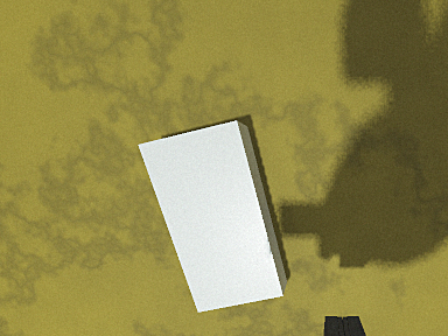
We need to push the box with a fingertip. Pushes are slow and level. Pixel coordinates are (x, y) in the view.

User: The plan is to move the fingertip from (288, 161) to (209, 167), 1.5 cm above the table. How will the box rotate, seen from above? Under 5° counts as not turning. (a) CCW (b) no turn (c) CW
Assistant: a
